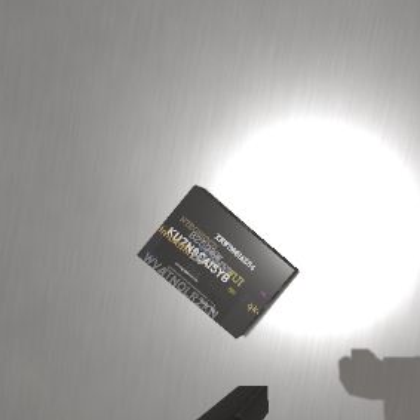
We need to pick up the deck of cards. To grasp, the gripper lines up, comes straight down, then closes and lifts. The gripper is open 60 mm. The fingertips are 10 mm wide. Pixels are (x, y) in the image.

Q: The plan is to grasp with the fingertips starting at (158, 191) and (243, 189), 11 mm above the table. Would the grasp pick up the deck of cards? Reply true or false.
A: false
